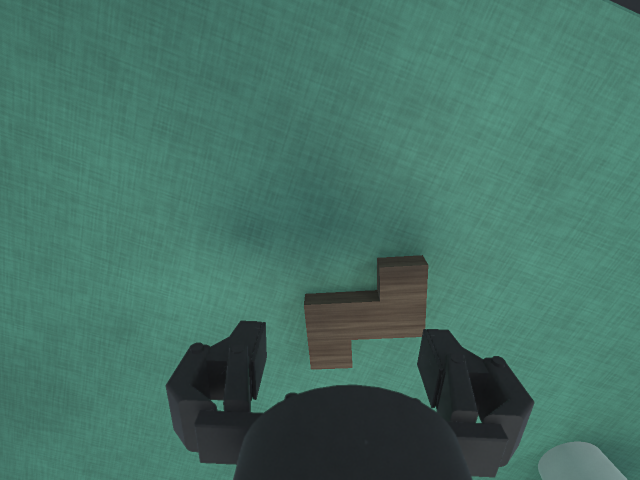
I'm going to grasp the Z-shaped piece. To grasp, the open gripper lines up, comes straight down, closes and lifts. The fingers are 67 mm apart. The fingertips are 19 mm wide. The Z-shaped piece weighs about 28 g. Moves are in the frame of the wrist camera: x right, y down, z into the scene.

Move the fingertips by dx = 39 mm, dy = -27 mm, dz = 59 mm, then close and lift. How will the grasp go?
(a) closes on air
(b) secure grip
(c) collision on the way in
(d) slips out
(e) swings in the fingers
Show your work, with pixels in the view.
Open fingertips: [344, 267] and [454, 272]
Their height above the table: 8 mm
Way in: clear.
The fingers overlap it by 6 mm from their tips.
Width at the pads: 29 mm
Once gripped, the pads press on it head-on.
Weight: about 28 g
Center of mass: [364, 315], 40 mm horizontally from the middle of where it's gripped
The pads can hold that.
Answer: b
